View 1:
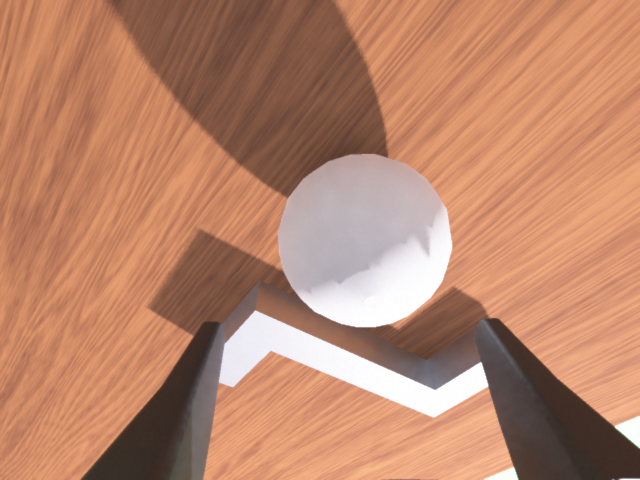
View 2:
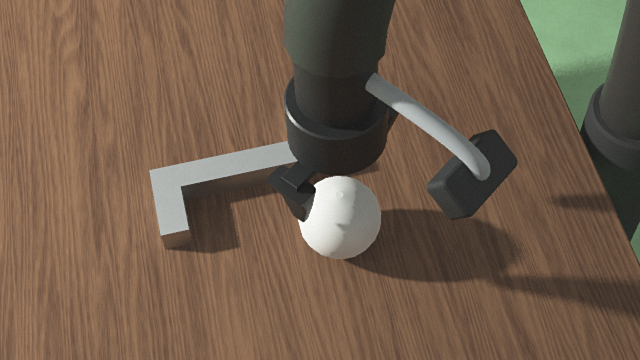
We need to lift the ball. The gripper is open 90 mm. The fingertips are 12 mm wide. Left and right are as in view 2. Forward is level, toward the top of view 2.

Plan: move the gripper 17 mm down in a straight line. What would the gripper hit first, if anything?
Nothing
